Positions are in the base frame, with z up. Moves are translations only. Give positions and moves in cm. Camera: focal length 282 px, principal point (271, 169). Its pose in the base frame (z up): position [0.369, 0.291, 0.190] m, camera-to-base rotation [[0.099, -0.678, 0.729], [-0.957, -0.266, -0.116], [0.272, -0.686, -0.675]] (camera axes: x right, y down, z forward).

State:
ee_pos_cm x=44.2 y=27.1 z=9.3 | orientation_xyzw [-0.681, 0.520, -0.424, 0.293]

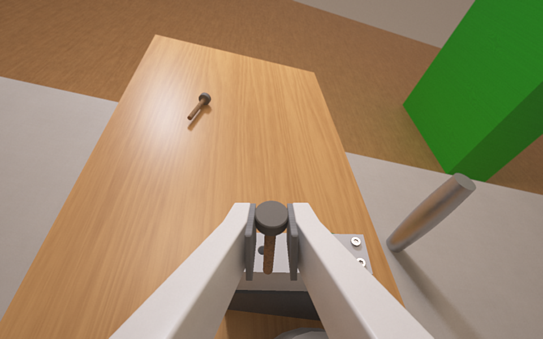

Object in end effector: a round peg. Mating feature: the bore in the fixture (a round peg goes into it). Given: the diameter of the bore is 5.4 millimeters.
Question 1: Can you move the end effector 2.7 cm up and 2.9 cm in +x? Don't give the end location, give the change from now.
x=2.9 y=0.0 z=2.7
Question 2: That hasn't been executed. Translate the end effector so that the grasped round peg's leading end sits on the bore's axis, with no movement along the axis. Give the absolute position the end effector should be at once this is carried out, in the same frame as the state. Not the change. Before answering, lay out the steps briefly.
Now at x=44.2 y=27.1 z=9.3
Move by x=1.4 y=0.4 z=-0.1
x: 44.2 + 1.4 = 45.6
y: 27.1 + 0.4 = 27.5
z: 9.3 - 0.1 = 9.2
So: x=45.6 y=27.5 z=9.2
